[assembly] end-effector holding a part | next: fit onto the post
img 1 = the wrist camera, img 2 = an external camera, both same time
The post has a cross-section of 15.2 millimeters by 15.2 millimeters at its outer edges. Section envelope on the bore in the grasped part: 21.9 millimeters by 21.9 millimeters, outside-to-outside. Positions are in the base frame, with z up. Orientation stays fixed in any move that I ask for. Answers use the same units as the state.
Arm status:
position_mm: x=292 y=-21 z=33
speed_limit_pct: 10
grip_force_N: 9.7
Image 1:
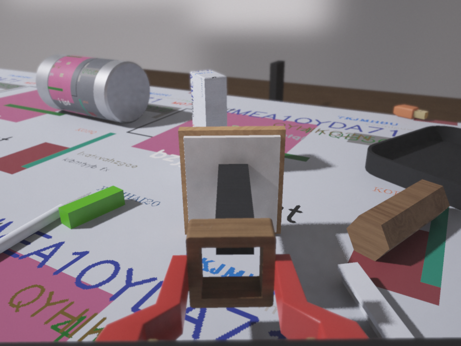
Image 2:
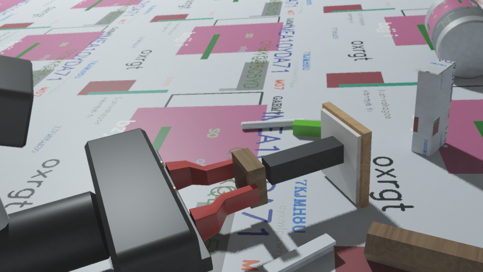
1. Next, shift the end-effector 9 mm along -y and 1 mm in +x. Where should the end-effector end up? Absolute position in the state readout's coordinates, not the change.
x=293 y=-30 z=33
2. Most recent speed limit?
10%
